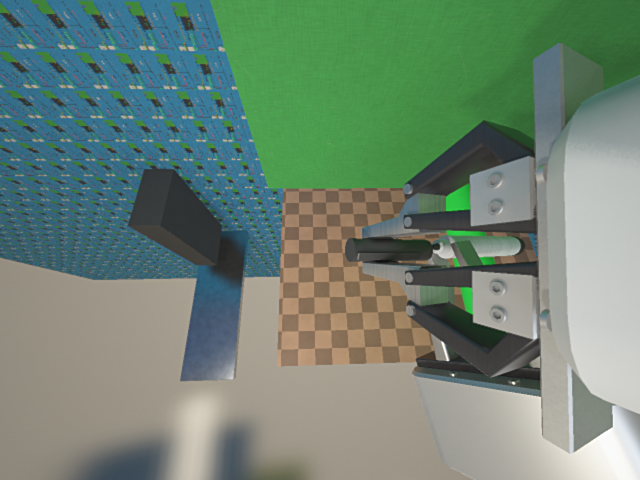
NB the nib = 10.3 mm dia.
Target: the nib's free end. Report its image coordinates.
(431, 246)
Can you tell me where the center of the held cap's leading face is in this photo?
(425, 250)
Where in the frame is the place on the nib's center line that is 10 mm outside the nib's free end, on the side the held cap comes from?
(421, 247)
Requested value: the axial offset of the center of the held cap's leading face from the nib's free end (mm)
5.4 mm
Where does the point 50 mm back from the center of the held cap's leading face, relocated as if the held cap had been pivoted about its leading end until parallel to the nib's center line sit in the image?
(363, 251)
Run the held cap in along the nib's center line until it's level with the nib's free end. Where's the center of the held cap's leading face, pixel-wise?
(430, 250)
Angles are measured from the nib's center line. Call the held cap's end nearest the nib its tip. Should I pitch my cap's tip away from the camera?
Yes.
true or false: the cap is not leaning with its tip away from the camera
true
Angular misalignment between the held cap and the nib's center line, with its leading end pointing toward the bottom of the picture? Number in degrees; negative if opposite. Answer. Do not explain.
1
